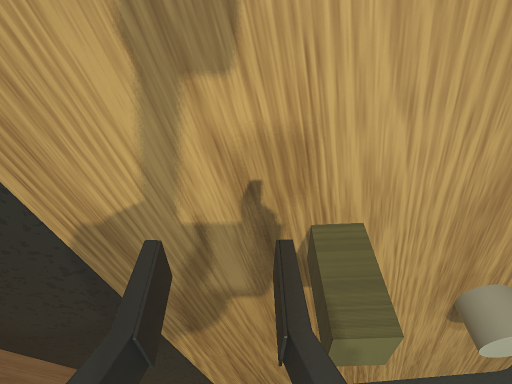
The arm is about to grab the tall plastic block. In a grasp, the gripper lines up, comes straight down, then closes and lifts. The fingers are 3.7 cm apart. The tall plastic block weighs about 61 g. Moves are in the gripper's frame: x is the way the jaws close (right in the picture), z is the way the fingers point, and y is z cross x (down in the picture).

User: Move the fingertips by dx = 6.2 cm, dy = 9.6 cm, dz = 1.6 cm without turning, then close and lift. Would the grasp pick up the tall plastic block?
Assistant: No
